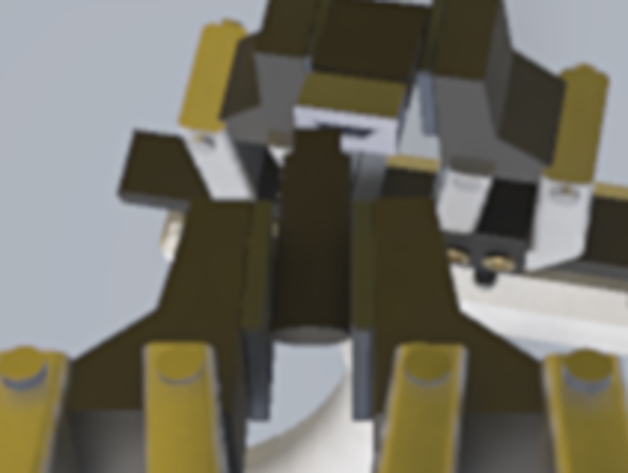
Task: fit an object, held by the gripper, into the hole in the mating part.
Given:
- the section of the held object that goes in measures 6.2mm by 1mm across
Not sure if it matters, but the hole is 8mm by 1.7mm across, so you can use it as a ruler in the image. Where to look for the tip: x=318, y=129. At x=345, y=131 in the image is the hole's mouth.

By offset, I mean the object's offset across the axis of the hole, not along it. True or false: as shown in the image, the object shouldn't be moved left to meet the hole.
True

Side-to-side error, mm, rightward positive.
-3.4 mm

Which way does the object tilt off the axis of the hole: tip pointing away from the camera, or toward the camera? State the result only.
away

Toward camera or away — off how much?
2.7 mm toward the camera.

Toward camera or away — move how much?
2.7 mm away from the camera.

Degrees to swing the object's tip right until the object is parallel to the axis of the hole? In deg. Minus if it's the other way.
10

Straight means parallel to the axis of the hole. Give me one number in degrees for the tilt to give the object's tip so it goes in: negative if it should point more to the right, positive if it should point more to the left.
-10°
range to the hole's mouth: 16.7 cm
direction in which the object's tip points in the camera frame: [0.03, -0.71, 0.70]
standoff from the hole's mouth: 3.7 mm
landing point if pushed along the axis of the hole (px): x=325, y=109
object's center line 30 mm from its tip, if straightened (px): x=256, y=315
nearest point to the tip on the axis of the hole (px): x=339, y=151
